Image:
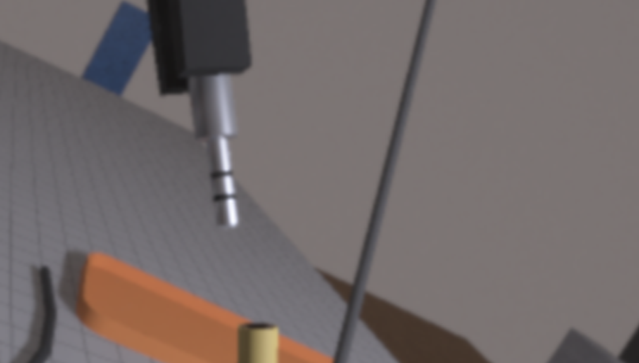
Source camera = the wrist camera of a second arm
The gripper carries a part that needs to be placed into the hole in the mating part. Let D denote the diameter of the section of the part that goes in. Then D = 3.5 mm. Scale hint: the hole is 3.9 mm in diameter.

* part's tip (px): [228, 228]
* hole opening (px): [257, 326]
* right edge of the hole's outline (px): [269, 326]
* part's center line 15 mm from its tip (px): [215, 132]
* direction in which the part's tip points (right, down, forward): [0.13, 0.99, 0.08]
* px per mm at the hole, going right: 6.3
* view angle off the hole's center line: 79°
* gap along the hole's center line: 16 mm
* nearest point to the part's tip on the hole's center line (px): [259, 227]
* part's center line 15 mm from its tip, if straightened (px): [229, 130]
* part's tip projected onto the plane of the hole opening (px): [227, 327]

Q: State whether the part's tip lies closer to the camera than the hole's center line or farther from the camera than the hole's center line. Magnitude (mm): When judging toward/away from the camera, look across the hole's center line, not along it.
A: 2 mm closer

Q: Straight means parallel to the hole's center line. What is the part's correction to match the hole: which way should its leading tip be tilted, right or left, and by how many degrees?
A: Left, 8 degrees

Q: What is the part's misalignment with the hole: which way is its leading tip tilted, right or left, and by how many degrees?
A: Right, 8 degrees
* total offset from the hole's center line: 5 mm
